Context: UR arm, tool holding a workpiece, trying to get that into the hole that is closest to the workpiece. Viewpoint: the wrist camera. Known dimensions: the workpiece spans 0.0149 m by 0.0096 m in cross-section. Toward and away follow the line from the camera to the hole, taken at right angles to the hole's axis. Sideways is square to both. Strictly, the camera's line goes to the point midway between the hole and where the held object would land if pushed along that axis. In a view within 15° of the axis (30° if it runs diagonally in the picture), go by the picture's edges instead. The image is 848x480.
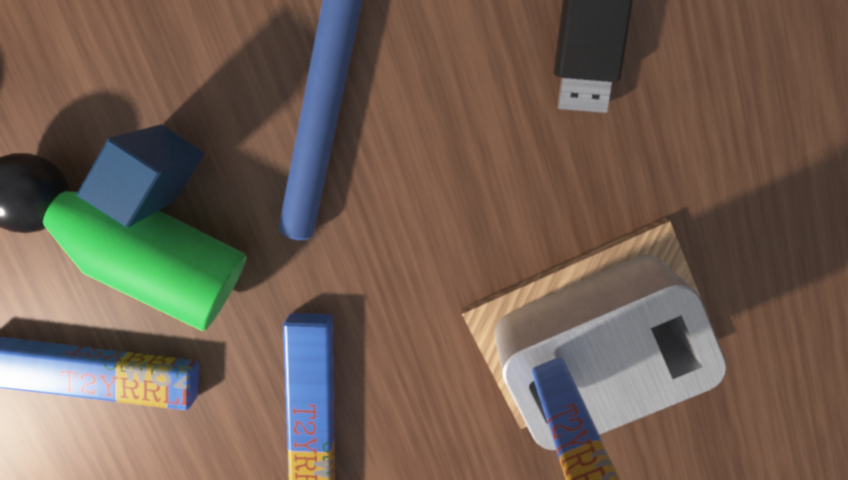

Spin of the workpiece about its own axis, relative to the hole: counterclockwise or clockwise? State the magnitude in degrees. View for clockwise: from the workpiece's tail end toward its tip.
clockwise, 1°

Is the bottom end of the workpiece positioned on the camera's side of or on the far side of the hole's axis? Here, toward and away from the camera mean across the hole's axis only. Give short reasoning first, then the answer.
Tip at (555, 384), hole at (554, 399)
Gap along the axis ≈ 4.3 mm
Pushed straight in, it lands at (553, 376)
Its miss has a component of 21.7 px towards the camera
Scale that way ≈ 3.14 px/mm
Offset = 21.7 / 3.14 = 6.9 mm
So: camera's side

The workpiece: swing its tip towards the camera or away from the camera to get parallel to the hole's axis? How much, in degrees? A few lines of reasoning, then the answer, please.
If it were straight, the workpiece would be seen about 31° from end-on
It's seen about 25° from end-on
Its tail end leans 31 - 25 = 6° towards the camera, so its tip points away from the camera
So: towards, 6°

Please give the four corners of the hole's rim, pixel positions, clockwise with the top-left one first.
(526, 383), (560, 369), (581, 413), (548, 427)

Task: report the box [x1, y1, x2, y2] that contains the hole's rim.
[526, 369, 581, 427]

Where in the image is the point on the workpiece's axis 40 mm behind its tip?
(586, 460)

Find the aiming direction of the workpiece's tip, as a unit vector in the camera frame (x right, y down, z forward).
[0.04, -0.19, 0.98]

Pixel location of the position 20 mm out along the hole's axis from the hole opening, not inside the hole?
(568, 439)

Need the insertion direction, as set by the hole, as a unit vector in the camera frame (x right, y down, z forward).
[0.02, -0.28, 0.96]

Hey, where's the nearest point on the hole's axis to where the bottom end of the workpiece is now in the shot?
(557, 407)
